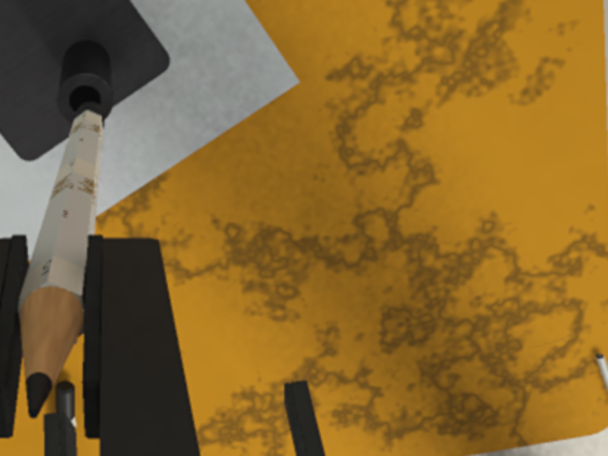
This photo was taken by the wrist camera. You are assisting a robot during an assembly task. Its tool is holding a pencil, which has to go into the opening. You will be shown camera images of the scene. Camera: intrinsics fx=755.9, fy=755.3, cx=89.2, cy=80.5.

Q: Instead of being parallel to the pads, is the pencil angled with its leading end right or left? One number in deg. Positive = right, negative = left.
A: 0
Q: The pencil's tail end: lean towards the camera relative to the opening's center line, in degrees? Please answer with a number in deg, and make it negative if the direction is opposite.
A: 9
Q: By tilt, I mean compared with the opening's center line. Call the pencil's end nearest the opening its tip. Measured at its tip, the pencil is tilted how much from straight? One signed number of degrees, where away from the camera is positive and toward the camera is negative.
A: +9°
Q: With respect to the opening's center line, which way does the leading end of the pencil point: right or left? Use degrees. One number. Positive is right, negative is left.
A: 2
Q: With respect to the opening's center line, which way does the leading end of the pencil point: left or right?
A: right
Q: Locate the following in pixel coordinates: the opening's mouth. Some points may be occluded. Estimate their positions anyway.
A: [85, 101]
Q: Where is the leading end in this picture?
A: [90, 115]
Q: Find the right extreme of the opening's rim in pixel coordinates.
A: [101, 101]
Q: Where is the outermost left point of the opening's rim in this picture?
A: [69, 100]
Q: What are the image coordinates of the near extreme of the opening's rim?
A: [85, 85]
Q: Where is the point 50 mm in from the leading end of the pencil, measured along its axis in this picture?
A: [83, 154]
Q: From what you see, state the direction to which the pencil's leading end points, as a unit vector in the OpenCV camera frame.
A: [0.03, -0.12, 0.99]
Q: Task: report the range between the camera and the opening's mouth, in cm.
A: 22.1 cm
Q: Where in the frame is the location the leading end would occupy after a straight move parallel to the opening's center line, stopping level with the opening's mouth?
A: [90, 101]
